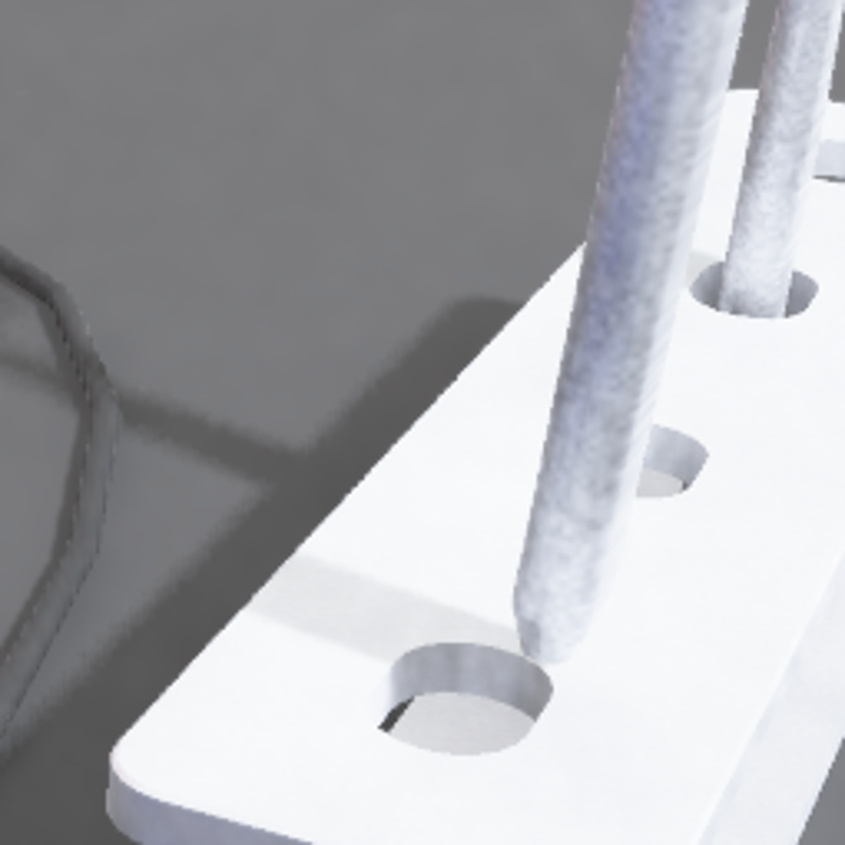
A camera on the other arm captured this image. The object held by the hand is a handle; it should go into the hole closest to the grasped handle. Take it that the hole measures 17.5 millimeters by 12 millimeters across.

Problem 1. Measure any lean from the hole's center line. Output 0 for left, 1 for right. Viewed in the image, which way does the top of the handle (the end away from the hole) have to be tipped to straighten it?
0
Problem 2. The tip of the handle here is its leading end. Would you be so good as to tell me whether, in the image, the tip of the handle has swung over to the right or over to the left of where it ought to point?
It has swung 2° over to the left.
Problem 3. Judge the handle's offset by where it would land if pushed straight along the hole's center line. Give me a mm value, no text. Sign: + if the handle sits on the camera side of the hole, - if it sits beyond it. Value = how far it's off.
-4.7
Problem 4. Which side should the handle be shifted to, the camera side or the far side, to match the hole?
The camera side, 4.7 mm.
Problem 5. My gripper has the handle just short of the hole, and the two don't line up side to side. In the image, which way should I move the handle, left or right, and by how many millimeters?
Left, 6.0 mm
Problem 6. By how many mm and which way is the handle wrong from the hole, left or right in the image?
6.0 mm right
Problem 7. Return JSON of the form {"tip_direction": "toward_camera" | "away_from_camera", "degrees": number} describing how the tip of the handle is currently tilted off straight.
{"tip_direction": "toward_camera", "degrees": 2}
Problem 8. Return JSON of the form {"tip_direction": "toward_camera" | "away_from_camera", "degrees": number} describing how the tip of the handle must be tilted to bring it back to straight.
{"tip_direction": "away_from_camera", "degrees": 2}
